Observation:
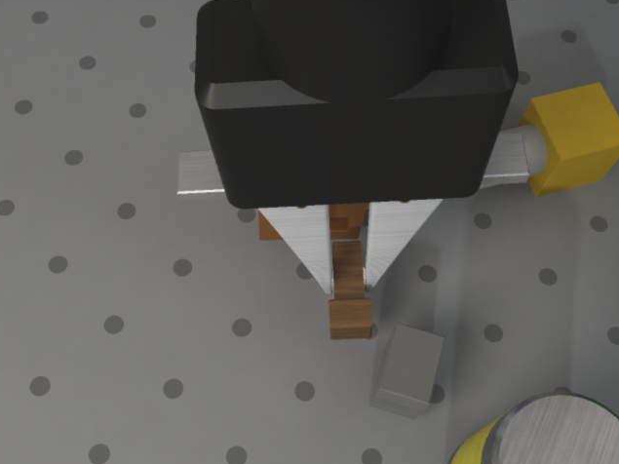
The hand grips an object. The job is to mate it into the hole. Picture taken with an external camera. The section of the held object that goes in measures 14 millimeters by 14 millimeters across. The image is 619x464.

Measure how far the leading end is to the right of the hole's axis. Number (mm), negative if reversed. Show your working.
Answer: Leading end at (346, 246), hole at (334, 225)
Gap along the axis ≈ 10.3 mm
Pushed straight in, it lands at (345, 227)
Its miss has a component of 10.2 px to the right
Scale that way ≈ 2.04 px/mm
Offset = 10.2 / 2.04 = 5.0 mm
Final answer: 5.0

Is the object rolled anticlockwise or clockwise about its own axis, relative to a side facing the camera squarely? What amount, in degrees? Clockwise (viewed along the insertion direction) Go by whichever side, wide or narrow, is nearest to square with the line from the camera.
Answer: clockwise, 2°

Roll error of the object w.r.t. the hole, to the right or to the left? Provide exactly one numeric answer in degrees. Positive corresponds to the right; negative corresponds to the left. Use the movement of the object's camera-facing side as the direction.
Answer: -5

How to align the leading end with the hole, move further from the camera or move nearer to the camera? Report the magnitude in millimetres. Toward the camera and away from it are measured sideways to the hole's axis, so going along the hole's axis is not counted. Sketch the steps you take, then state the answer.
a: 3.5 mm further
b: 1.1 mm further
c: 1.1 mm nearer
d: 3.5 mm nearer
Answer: Leading end at (346, 246), hole at (334, 225)
Gap along the axis ≈ 10.3 mm
Pushed straight in, it lands at (345, 227)
Its miss has a component of 3.2 px further from the camera
Scale that way ≈ 0.91 px/mm
Offset = 3.2 / 0.91 = 3.5 mm
Final answer: d
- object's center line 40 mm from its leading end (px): (350, 324)
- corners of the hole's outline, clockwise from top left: (321, 218), (350, 218), (347, 231), (319, 231)
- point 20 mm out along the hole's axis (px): (336, 262)
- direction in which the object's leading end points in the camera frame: [-0.03, -0.93, 0.37]
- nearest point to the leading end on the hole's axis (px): (335, 244)
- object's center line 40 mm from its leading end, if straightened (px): (350, 324)
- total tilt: 0°
